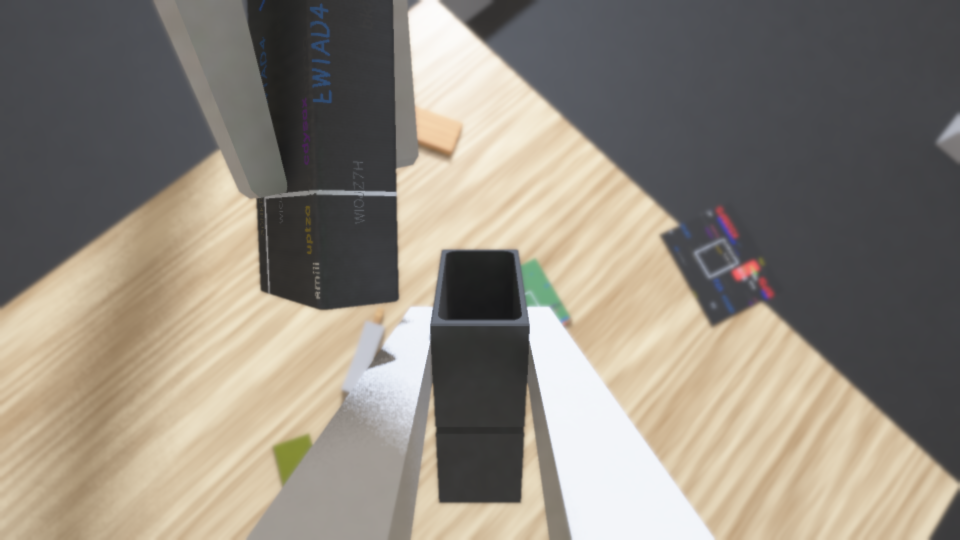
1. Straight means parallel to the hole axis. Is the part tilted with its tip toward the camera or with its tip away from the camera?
It's tilted 21° with its tip toward the camera.
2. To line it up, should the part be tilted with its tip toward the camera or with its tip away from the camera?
Tilt it 21° with its tip away from the camera.
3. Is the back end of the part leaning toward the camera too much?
No
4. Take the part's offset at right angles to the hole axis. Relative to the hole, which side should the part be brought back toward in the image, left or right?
Right
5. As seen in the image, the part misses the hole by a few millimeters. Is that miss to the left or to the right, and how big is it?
To the left, 31.1 mm
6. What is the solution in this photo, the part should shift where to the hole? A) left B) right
B
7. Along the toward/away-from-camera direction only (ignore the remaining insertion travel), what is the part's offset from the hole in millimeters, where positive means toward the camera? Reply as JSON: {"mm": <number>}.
{"mm": 12.4}
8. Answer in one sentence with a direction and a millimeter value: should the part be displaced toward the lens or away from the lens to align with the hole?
It should be displaced 12.4 mm away from the lens.
